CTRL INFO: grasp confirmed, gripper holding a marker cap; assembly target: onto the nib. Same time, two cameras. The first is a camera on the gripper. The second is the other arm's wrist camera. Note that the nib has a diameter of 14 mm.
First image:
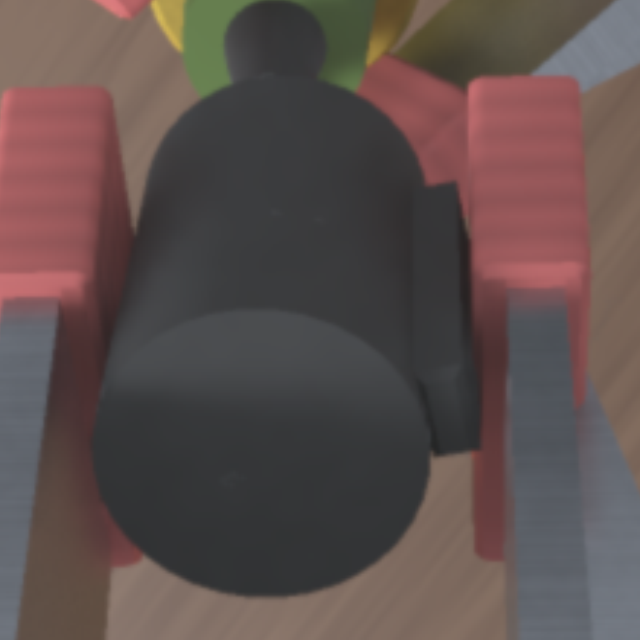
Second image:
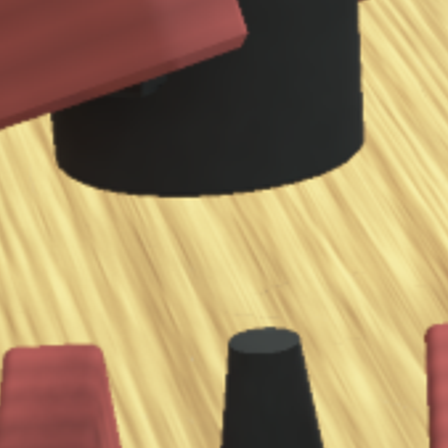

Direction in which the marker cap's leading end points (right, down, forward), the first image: [0.02, -0.54, 0.84]
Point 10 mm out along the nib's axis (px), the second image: [252, 173]

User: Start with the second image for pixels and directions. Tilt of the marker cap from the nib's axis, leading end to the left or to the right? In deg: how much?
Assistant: 0.0°

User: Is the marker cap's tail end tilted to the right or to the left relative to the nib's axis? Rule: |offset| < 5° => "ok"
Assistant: ok
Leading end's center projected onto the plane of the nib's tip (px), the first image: [293, 129]
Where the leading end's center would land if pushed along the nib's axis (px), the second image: [225, 343]
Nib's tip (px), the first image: [269, 104]
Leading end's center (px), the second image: [210, 152]
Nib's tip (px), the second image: [264, 340]
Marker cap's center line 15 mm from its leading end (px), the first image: [274, 325]
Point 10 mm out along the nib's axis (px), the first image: [262, 170]

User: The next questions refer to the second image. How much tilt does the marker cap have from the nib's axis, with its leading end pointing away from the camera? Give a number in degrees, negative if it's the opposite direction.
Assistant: -0.7

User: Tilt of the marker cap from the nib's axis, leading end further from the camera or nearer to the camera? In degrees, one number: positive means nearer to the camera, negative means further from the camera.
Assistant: 0.7
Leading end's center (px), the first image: [286, 205]

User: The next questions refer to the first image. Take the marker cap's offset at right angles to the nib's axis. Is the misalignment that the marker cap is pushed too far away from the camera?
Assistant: Yes

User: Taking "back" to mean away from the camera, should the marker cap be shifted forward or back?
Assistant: forward

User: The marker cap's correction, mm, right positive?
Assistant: -1.7 mm
